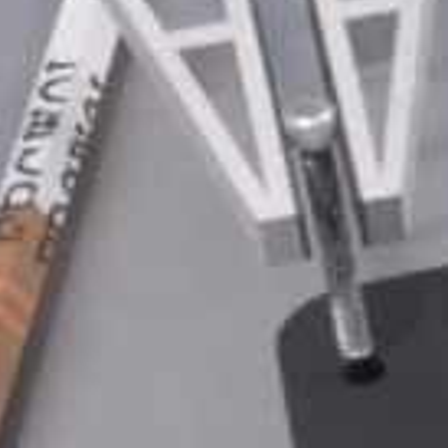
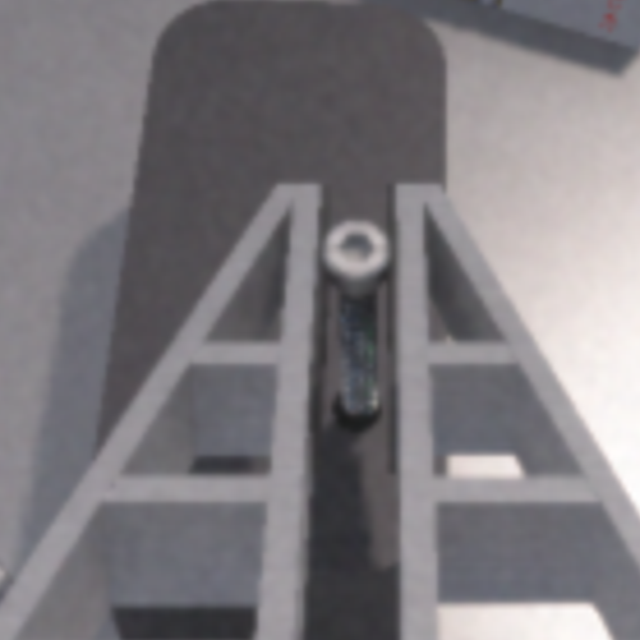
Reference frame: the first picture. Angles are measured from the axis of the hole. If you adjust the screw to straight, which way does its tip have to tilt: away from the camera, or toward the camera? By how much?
Away from the camera, 4 degrees

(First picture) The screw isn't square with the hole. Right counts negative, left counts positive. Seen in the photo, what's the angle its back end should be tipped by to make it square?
2°

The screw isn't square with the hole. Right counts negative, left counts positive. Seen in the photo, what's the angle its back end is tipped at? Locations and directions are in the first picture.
-2°
